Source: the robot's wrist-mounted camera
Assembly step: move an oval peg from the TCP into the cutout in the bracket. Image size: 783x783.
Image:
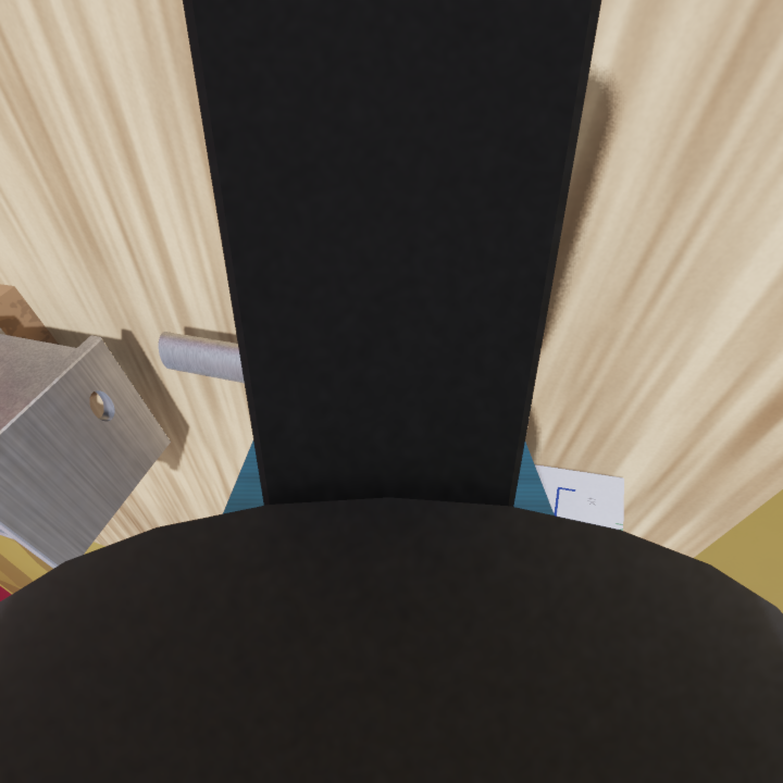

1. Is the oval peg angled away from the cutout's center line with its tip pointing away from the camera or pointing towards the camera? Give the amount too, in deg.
0 degrees

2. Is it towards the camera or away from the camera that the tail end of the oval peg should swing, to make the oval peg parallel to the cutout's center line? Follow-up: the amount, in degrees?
0 degrees

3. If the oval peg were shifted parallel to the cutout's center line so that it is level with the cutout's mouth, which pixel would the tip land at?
(105, 339)

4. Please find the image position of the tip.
(166, 350)

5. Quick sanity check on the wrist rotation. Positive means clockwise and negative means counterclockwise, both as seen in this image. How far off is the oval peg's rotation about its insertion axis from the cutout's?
17°

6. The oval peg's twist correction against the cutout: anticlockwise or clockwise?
The twist correction is anticlockwise.

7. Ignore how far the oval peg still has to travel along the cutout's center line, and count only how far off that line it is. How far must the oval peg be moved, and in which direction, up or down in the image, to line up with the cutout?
17.4 mm down

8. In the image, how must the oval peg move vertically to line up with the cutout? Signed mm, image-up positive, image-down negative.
-17.4 mm

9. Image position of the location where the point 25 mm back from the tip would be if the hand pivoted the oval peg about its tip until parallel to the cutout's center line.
(252, 365)

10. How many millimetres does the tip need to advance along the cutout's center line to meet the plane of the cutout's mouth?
19.6 mm

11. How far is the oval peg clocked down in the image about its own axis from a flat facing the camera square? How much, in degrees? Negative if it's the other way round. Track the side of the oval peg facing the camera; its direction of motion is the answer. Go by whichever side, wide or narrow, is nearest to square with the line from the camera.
31

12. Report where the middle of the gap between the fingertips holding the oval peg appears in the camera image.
(389, 381)

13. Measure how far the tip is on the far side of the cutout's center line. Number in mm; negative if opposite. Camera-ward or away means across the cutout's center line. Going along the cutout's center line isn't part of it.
-4.1

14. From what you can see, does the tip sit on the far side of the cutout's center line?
No

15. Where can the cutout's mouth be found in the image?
(102, 406)
